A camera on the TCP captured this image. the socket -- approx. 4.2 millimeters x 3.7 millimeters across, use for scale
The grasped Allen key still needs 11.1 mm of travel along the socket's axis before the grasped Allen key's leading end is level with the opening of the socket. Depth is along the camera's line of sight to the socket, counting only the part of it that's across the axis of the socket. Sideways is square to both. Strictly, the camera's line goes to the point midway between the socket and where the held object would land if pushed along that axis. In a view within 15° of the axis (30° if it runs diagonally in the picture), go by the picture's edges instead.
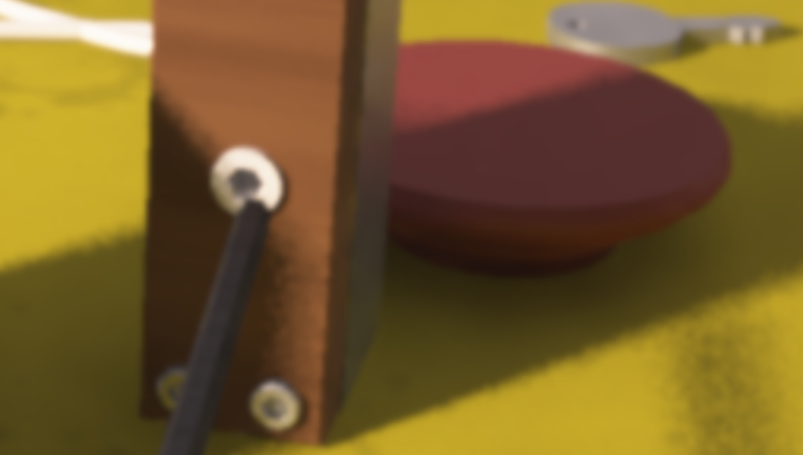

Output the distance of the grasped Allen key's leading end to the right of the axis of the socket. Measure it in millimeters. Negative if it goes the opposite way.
2.5

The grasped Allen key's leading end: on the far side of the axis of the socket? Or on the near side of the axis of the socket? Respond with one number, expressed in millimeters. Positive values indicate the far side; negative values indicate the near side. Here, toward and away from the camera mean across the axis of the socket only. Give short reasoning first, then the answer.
Leading end at (255, 212), socket at (245, 184)
Gap along the axis ≈ 11.1 mm
Pushed straight in, it lands at (279, 172)
Its miss has a component of 27.4 px to the near side
Scale that way ≈ 8.03 px/mm
Offset = 27.4 / 8.03 = 3.4 mm
Answer: -3.4
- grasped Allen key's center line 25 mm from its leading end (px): (223, 318)
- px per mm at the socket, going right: 9.0
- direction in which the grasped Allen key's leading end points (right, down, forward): [0.10, -0.34, 0.93]
